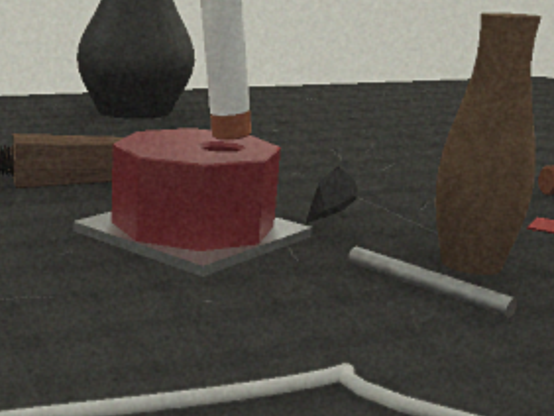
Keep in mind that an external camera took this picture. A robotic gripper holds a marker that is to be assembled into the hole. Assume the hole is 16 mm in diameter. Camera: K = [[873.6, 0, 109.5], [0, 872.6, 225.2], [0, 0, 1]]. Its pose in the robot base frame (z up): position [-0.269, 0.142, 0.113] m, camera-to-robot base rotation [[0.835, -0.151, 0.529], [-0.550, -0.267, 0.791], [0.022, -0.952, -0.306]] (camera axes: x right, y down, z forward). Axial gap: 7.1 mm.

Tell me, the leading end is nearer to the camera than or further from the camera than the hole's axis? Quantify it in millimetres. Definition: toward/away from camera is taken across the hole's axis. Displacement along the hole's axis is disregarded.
Can't tell exactly from this view: somewhere between 22.0 mm nearer and 7.0 mm nearer. A closer look or another angle would help.
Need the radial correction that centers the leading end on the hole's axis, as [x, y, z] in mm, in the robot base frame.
[5.3, 11.8, 0.0]
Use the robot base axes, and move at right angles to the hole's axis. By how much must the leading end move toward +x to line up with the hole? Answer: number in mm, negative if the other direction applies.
5.3
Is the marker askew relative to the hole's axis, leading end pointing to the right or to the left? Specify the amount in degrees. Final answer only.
Right, 8 degrees
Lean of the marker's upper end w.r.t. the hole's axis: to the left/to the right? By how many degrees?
Left, 8 degrees
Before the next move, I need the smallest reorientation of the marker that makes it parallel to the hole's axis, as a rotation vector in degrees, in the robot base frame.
[3, 8, 0]
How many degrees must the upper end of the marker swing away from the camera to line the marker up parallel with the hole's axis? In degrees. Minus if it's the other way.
3
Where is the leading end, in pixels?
[232, 135]
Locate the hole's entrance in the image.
[221, 146]
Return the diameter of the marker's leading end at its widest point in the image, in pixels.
34 px
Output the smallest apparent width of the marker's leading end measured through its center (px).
8 px
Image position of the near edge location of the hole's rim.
[220, 151]
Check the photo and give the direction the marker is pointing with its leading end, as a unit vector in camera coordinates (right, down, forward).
[0.13, 0.94, 0.33]
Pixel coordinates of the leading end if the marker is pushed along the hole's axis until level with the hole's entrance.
[230, 154]
